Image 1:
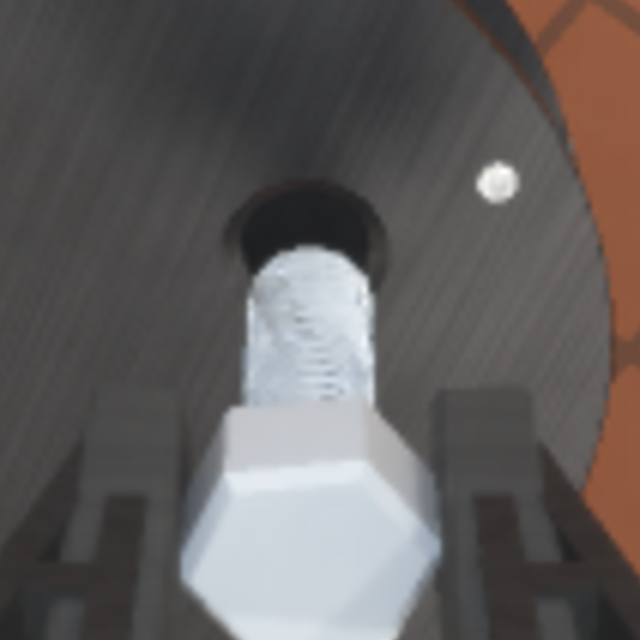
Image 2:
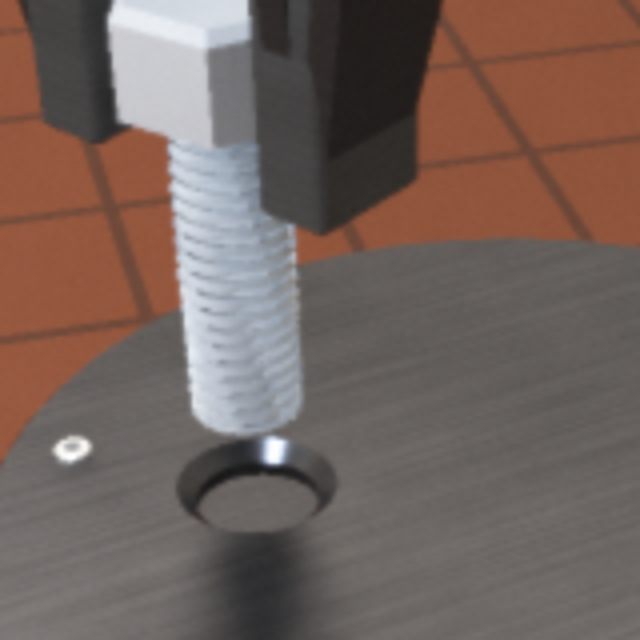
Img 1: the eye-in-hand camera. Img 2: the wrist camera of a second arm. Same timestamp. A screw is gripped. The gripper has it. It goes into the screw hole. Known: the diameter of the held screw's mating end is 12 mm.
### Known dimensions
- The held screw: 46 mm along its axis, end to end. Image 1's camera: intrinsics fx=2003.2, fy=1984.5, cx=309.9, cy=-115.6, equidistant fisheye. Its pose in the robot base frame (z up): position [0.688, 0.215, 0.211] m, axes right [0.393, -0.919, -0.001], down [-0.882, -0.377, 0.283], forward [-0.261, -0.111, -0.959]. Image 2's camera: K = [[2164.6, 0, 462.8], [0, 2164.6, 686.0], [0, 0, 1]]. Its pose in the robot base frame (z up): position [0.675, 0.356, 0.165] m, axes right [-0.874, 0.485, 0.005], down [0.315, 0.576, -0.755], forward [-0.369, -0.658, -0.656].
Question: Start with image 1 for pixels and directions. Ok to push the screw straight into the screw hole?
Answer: Yes. It's lined up and straight, so guide it straight in.
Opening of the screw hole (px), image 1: [305, 254]
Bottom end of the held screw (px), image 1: [309, 298]
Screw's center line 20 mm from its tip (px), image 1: [309, 403]
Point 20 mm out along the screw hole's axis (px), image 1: [304, 350]
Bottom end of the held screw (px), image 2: [247, 406]
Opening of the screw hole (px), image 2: [257, 484]
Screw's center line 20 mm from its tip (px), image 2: [235, 236]
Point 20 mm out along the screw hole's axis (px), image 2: [245, 323]
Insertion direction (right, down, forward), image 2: [0.00, 0.75, 0.66]
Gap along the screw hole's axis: 0.010 m
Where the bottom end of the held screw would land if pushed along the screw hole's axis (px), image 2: [253, 483]
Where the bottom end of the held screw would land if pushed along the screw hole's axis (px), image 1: [309, 253]
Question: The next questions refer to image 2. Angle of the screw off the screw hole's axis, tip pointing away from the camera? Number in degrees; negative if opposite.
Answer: 0
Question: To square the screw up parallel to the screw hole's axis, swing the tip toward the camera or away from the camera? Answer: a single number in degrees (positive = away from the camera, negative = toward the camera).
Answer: 0
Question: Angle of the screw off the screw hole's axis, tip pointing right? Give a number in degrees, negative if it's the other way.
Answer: 0
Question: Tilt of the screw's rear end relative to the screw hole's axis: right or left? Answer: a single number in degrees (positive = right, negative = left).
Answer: 0
